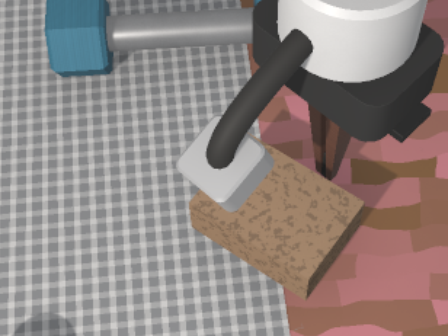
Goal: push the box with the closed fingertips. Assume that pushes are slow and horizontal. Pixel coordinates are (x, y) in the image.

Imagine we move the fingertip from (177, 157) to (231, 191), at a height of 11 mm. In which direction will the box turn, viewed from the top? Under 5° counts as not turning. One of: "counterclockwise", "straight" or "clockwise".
straight

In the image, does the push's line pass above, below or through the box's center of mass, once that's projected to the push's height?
Through it

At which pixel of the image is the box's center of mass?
(276, 214)

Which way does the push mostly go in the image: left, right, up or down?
right
